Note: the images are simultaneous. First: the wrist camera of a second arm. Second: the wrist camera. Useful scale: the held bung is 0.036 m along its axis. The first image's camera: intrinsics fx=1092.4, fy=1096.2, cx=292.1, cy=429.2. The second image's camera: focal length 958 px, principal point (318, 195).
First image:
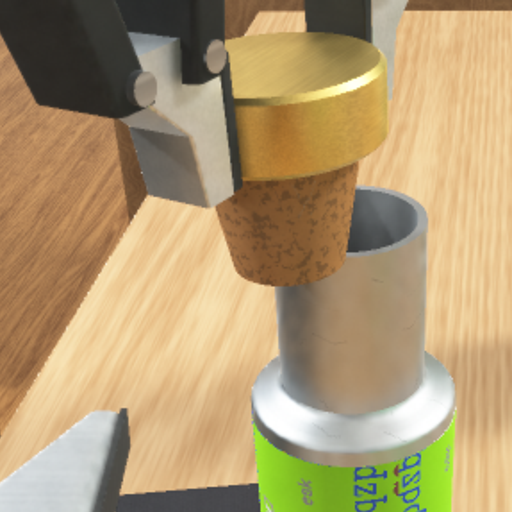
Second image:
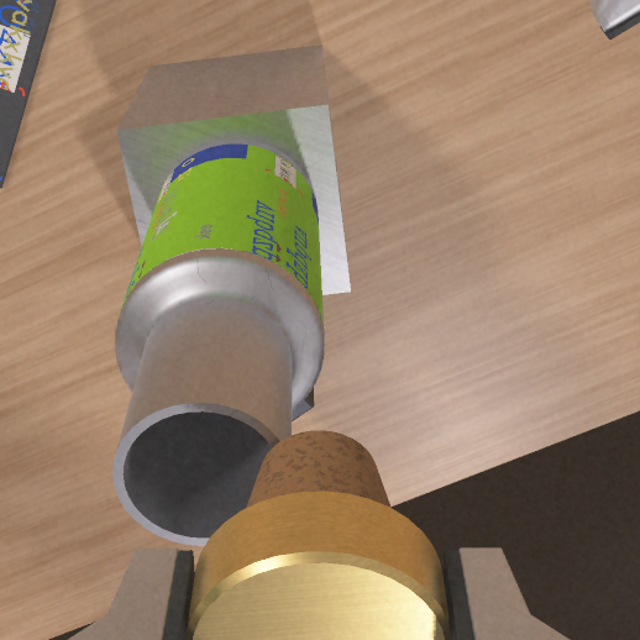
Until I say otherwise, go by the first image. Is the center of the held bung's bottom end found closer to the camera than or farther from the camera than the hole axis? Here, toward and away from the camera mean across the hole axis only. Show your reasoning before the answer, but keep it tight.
The first image: leading end at (289, 260), hole at (348, 219)
The second image: leading end at (318, 477), hole at (202, 477)
Let g be the gap along the axis, d the offset away from the first image's camera, and s the offset to the right in the first image
s ≈ -11.4 mm
In the first image it looks -7.0 mm out along the axis: 0.9 g + 0.44 d + 0.01 s = -7.0
In the second image it looks 19.9 mm across the axis (right is positive): -0.72 d - 0.69 s = 19.9
Solving: g = 0.5 mm, d = -16.7 mm
Answer: Closer
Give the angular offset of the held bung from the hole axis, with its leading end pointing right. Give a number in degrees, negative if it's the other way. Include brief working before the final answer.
Leading end at (289, 260)
30 mm back along its center line: (275, 97)
If it were straight, that would be at (279, 99)
The difference has a component of 4.0 px left
At about 5.98 px/mm, that's 4.0 / 5.98 = 0.7 mm
Its tail end leans asin(0.7 / 30) = 1° that way, so its leading end points right
Answer: 1
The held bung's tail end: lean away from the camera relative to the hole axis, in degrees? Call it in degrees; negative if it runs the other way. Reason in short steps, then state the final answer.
Leading end at (289, 260)
30 mm back along its center line: (275, 97)
If it were straight, that would be at (279, 99)
The difference has a component of 2.7 px farther from the camera
At about 2.19 px/mm, that's 2.7 / 2.19 = 1.2 mm
Its tail end leans asin(1.2 / 30) = 2° that way, so its leading end points closer to the camera
Answer: 2
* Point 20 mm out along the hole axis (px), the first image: (346, 120)
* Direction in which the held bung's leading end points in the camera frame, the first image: [0.08, 0.82, 0.57]
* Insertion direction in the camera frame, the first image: [0.05, 0.80, 0.60]
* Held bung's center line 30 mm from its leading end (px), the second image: (318, 621)
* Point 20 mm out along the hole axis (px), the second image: (190, 563)
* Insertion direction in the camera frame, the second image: [-0.02, -0.39, 0.92]
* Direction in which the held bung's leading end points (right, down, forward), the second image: [0.00, -0.43, 0.90]
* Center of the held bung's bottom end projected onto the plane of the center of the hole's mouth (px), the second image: (318, 475)
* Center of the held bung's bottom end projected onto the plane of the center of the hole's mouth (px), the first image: (289, 263)
